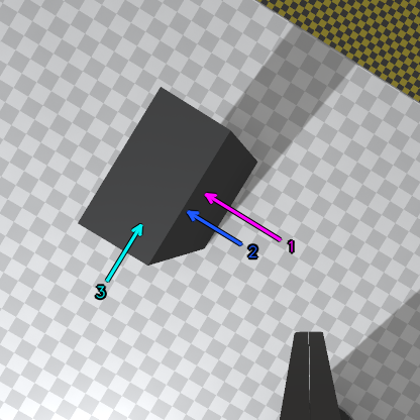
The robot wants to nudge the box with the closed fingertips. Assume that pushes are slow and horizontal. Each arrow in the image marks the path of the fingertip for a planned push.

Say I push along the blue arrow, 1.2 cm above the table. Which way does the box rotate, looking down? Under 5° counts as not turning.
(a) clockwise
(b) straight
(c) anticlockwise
a
